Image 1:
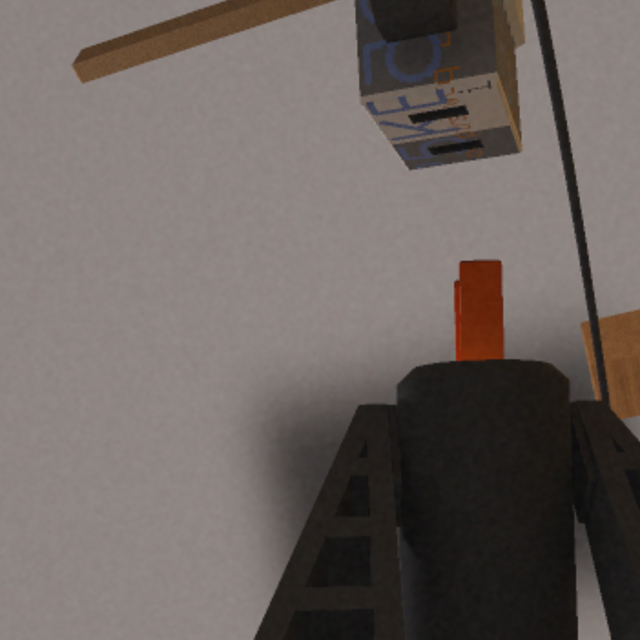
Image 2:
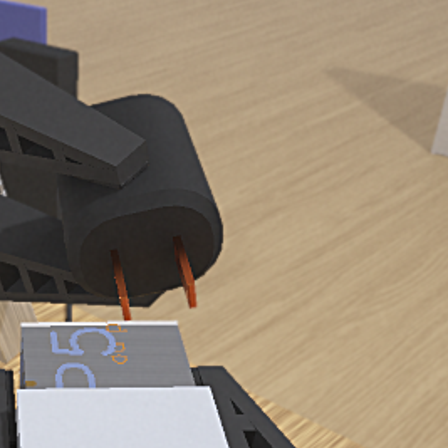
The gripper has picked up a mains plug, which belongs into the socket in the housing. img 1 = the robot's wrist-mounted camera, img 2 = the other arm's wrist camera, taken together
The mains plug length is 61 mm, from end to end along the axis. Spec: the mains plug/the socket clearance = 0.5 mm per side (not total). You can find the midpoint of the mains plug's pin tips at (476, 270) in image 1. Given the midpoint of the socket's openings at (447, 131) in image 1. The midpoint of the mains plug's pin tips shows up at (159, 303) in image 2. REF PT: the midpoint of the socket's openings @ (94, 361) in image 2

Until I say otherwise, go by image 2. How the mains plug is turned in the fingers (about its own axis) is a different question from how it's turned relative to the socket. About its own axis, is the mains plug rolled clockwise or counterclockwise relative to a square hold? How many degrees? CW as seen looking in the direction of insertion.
Counterclockwise, 3°
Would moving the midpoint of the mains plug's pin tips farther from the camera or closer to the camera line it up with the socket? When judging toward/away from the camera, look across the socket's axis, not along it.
Closer
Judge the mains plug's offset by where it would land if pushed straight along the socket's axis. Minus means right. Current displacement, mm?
-14 mm
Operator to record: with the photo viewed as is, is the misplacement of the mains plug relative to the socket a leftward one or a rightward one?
Rightward
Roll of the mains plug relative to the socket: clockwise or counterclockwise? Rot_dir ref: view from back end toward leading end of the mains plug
Clockwise
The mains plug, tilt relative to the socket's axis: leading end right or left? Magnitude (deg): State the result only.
Left, 1°
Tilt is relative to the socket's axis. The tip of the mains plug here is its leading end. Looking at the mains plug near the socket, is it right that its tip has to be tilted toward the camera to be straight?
Yes
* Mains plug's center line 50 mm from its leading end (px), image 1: (485, 593)
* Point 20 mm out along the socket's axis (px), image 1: (456, 268)
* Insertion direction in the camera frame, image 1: [-0.05, -0.99, 0.09]
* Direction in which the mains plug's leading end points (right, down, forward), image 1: [-0.02, -1.00, 0.08]
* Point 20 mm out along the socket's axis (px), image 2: (82, 293)
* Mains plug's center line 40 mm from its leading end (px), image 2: (130, 190)
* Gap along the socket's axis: 17 mm
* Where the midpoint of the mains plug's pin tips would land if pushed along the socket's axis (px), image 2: (175, 362)
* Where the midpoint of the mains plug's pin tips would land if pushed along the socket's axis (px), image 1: (469, 164)
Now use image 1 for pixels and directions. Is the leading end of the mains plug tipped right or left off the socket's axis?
Right
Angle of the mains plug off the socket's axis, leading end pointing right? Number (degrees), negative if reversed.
2
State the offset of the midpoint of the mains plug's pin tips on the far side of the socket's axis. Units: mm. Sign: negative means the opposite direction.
14
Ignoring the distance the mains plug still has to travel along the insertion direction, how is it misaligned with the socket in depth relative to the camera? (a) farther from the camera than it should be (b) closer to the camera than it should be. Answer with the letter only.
a
